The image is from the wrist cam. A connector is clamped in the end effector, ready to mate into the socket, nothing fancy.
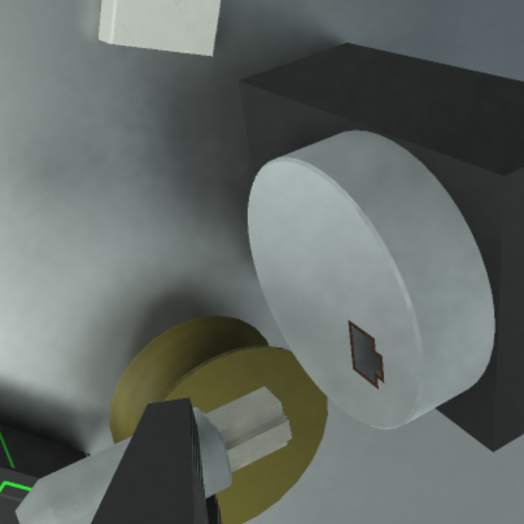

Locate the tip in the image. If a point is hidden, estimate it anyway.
(276, 415)
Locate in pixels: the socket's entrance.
(363, 354)
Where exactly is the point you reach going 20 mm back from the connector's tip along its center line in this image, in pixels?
(193, 455)
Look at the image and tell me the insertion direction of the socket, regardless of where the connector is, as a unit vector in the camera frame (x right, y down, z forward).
[0.87, -0.39, 0.30]
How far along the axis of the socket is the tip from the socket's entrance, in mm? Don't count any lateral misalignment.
23 mm
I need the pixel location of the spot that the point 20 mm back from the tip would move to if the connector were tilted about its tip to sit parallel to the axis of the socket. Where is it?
(193, 458)
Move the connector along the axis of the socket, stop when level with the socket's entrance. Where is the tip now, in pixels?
(366, 368)
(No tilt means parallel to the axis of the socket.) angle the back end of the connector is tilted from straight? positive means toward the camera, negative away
+1.6°
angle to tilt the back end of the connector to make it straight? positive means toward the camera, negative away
-1.6°
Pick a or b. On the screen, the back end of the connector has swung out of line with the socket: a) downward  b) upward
b
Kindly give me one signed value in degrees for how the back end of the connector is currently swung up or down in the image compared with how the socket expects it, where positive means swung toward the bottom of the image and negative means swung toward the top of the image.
-1.5°
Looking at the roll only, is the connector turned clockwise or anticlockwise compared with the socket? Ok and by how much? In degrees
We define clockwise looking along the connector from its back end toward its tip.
1.3 degrees anticlockwise
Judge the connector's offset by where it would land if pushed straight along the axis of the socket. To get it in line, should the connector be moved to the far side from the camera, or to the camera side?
To the camera side, 2 mm.
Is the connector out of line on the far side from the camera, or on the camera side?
On the far side from the camera, 2 mm.
